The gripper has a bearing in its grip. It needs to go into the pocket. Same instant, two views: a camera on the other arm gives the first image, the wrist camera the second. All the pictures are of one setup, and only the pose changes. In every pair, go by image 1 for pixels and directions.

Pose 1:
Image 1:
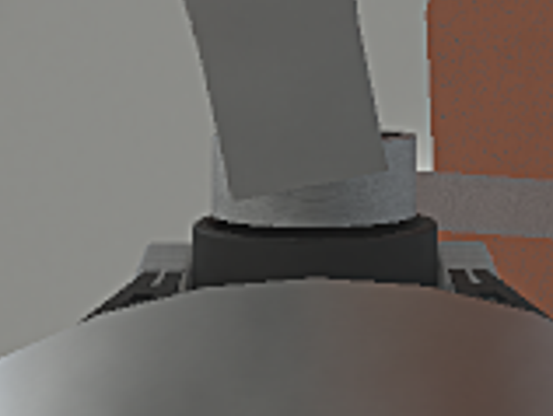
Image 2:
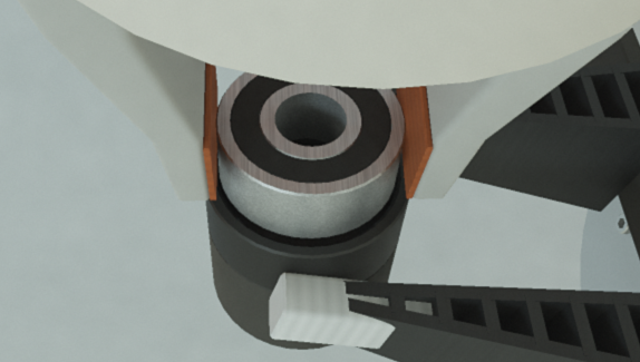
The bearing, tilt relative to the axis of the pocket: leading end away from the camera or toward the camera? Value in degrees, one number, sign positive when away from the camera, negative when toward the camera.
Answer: 0
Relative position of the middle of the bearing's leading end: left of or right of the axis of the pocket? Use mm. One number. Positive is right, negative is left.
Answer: -0.1
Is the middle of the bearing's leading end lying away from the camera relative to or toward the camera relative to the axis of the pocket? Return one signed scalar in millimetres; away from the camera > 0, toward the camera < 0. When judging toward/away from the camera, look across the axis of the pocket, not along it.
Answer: 0.1
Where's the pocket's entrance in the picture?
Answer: [315, 221]
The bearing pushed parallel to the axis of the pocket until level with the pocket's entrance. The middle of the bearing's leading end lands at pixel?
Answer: [314, 221]

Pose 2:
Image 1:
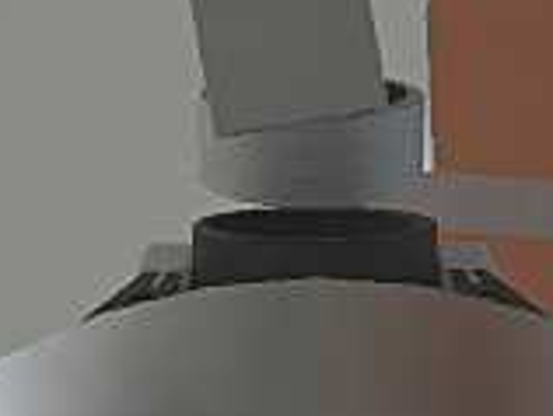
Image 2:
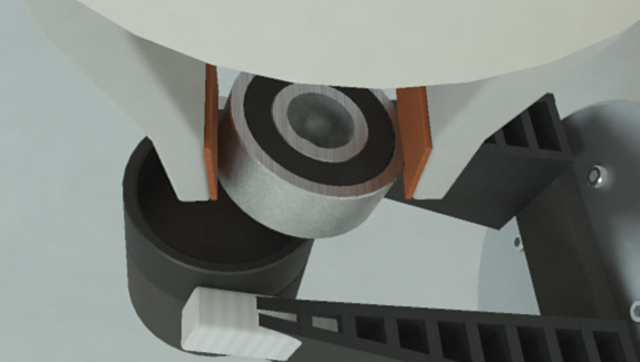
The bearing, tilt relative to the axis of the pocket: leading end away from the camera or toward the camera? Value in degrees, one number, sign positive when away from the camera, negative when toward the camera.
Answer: 10
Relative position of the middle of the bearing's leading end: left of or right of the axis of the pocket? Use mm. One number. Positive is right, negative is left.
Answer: -0.6
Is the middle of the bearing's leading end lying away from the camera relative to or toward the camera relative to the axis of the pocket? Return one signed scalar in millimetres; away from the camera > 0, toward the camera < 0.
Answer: -12.5
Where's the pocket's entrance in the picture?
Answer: [315, 221]
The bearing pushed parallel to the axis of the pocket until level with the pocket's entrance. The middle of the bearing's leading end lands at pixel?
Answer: [311, 233]
